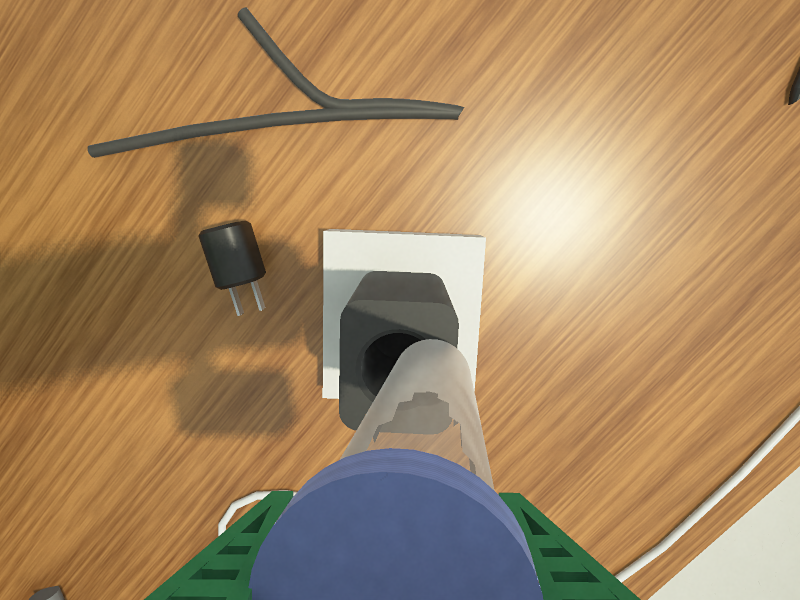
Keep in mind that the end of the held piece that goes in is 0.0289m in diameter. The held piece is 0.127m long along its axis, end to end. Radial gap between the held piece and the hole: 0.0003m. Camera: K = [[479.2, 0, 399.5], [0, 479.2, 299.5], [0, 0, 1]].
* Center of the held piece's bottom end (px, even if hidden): [432, 376]
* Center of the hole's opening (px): [398, 370]
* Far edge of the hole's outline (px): [399, 405]
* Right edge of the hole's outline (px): [436, 369]
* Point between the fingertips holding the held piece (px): [395, 516]
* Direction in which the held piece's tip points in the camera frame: [0.10, -0.06, 0.99]
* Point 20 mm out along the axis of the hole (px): [396, 390]
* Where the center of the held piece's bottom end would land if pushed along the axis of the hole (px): [431, 372]
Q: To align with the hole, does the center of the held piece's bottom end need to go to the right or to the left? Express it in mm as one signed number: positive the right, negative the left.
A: -12.9
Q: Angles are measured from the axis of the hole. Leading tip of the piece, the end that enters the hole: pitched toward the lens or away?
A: Away
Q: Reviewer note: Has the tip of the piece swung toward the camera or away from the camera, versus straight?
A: The tip has swung 8° away from the camera.
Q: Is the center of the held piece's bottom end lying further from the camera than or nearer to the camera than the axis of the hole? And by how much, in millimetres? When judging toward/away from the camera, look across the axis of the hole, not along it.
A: Further, 0.9 mm
